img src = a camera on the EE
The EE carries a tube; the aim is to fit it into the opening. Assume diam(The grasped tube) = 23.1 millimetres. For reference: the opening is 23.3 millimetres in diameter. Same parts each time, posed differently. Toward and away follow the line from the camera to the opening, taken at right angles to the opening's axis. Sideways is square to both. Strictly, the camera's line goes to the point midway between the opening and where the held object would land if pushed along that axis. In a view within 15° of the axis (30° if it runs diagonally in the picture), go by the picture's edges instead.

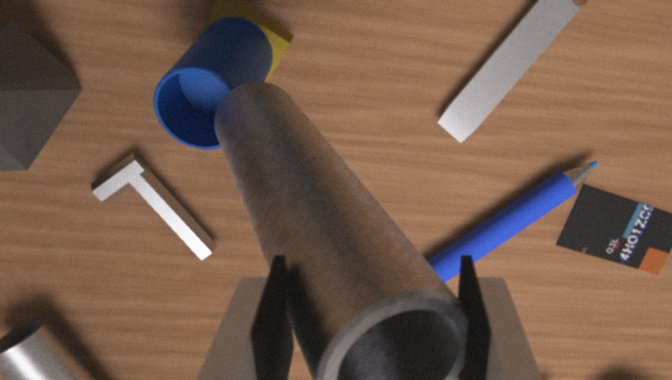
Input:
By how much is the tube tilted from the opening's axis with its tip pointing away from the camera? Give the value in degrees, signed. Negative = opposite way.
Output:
16
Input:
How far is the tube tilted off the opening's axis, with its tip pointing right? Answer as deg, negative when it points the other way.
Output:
-16
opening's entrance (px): (199, 110)
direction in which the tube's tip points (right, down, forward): [-0.38, -0.45, 0.81]

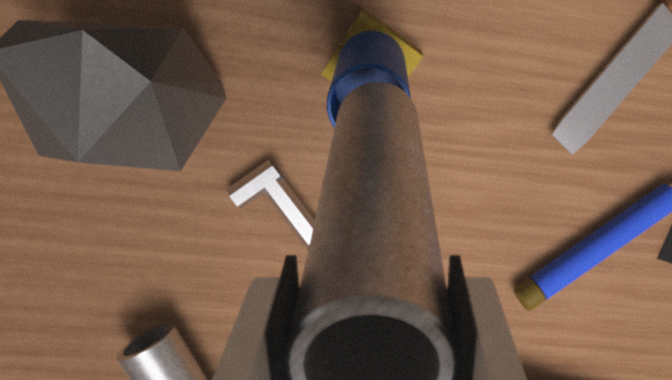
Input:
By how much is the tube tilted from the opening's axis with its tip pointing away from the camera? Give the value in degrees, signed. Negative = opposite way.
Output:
0
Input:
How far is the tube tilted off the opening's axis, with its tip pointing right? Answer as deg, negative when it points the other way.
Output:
0
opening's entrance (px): (369, 106)
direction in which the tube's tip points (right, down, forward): [0.00, -0.47, 0.88]
